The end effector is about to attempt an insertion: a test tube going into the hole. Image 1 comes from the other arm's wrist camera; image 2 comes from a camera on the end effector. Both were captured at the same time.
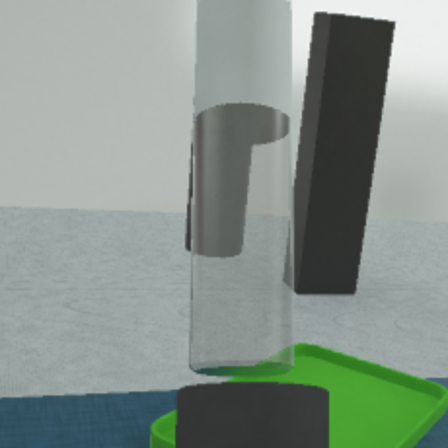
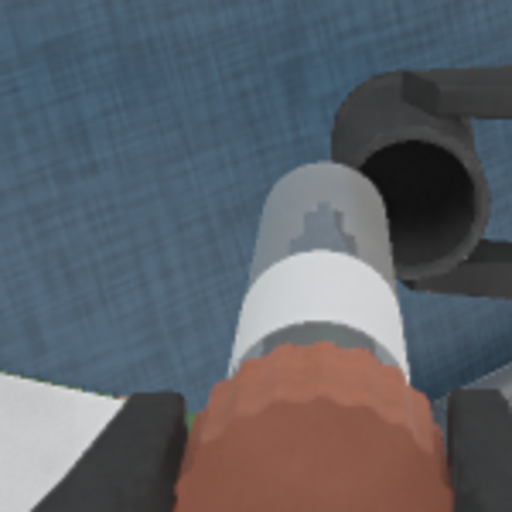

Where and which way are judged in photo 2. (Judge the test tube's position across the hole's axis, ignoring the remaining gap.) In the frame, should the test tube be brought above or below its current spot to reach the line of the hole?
Above
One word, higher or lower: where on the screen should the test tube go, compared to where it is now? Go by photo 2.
higher
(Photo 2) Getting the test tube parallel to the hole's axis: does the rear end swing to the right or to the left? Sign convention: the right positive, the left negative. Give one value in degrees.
-1
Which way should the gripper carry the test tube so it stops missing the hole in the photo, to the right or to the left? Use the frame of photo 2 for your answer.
It should carry it to the right.
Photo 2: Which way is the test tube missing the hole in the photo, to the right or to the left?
It's missing it to the left.
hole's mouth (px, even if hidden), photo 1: (253,390)
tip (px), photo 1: (241,372)
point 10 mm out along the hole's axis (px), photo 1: (253,337)
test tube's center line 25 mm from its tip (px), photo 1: (242,254)
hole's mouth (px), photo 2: (412,204)
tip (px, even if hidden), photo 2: (324,221)
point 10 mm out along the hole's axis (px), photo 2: (414,219)
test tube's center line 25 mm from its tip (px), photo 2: (322,264)
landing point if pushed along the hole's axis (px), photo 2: (325,213)
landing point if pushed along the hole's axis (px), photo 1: (240,398)
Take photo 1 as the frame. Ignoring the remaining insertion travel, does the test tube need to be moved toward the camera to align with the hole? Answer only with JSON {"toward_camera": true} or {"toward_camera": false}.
{"toward_camera": true}
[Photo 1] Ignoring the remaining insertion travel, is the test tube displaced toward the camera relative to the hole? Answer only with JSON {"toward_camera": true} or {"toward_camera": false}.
{"toward_camera": false}
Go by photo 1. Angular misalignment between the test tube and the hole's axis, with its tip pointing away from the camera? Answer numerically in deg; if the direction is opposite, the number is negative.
1
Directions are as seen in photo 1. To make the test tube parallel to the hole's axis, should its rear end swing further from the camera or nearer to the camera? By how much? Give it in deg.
1° further
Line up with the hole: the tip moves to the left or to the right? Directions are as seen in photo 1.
right
